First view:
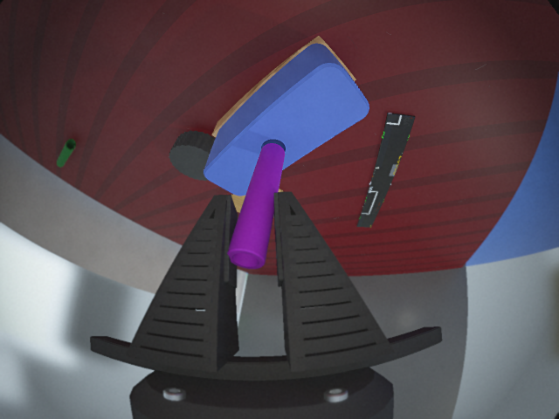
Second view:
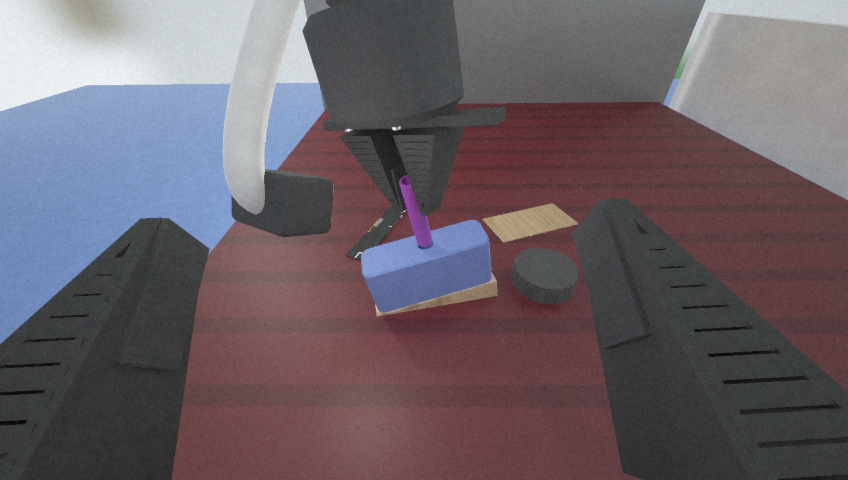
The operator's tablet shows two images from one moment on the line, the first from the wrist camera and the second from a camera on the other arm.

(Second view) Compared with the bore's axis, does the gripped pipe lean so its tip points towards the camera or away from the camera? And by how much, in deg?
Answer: Away, 10°

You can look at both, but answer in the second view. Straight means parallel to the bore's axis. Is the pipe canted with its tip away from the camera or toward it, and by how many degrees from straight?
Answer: Tip away from the camera, 10°

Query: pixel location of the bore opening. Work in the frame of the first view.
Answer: (273, 148)

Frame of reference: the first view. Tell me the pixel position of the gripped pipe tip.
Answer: (272, 153)

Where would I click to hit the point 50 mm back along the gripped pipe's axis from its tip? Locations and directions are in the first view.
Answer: (249, 243)

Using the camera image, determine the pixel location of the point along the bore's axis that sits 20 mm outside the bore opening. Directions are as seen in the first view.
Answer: (271, 179)

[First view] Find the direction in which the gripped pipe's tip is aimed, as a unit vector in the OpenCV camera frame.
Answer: [0.13, -0.74, 0.66]

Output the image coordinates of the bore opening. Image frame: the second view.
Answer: (425, 244)

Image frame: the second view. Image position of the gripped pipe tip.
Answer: (424, 240)

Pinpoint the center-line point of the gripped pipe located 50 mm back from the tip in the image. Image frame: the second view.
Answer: (410, 187)

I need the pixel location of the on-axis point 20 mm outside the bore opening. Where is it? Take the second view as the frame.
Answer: (420, 222)

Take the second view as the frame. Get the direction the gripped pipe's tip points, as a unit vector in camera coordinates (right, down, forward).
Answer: [0.17, 0.64, 0.75]

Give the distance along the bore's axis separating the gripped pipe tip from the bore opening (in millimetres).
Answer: 4 mm

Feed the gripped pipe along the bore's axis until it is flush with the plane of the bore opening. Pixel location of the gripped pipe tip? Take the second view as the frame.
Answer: (425, 244)

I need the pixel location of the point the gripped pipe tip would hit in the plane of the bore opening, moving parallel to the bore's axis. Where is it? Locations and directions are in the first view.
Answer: (273, 148)

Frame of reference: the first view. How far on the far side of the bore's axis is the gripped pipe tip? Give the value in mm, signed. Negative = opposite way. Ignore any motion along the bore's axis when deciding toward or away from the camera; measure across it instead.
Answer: 0

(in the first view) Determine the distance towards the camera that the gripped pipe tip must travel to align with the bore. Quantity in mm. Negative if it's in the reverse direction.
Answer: 0
